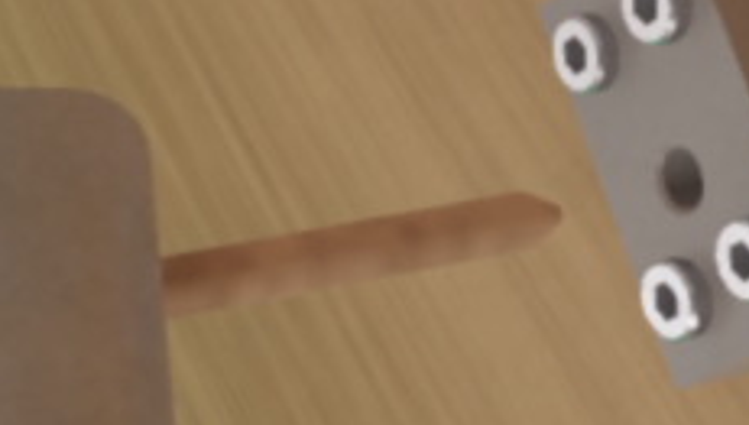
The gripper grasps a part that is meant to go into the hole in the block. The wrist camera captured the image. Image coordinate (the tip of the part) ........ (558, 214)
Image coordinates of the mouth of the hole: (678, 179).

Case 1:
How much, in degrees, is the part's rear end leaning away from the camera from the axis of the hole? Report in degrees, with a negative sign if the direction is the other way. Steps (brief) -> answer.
If it were straight, the part would be seen about 55° from end-on
It's seen about 61° from end-on
Its rear end leans 61 - 55 = 6° further from the camera, so its tip points nearer to the camera
Answer: 6
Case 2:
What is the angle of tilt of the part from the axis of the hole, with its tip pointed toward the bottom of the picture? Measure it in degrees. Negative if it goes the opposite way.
0
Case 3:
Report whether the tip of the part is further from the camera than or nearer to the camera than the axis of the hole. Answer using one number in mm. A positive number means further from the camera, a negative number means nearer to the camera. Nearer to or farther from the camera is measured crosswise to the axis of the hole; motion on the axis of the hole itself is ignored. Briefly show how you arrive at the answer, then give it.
Tip at (558, 214), hole at (678, 179)
Gap along the axis ≈ 9.9 mm
Pushed straight in, it lands at (676, 192)
Its miss has a component of 5.0 px further from the camera
Scale that way ≈ 9.1 px/mm
Offset = 5.0 / 9.1 = 0.5 mm
Answer: 0.5
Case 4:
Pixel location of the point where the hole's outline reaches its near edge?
(698, 175)
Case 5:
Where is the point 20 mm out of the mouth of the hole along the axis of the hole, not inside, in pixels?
(434, 223)
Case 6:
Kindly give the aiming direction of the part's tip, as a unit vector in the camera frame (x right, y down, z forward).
[0.95, -0.14, 0.26]
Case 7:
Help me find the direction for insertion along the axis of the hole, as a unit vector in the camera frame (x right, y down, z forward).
[0.92, -0.12, 0.36]
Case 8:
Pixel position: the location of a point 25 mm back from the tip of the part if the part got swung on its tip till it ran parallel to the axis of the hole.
(237, 273)
